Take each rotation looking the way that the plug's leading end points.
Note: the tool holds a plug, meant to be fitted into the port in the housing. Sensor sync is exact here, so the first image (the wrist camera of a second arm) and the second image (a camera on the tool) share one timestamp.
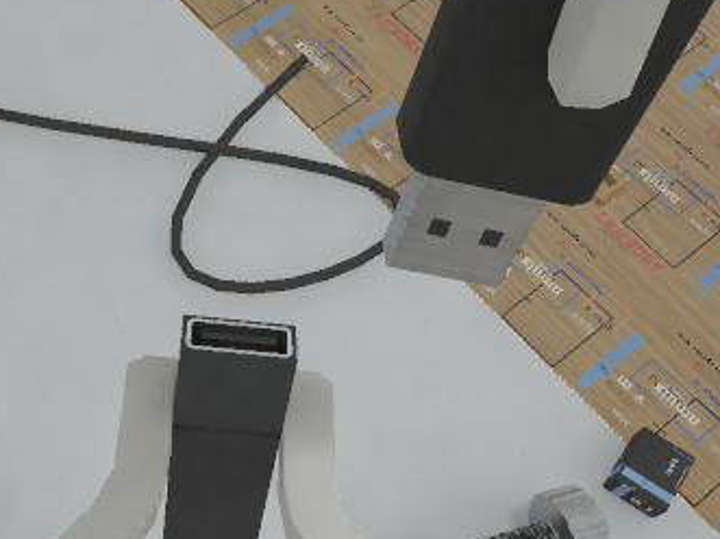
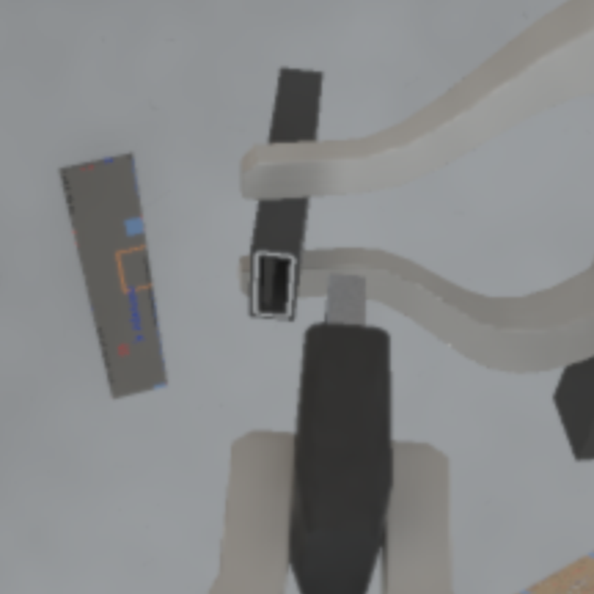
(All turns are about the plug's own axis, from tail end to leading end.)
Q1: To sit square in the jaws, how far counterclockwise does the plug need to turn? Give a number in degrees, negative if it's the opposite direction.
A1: 0.0
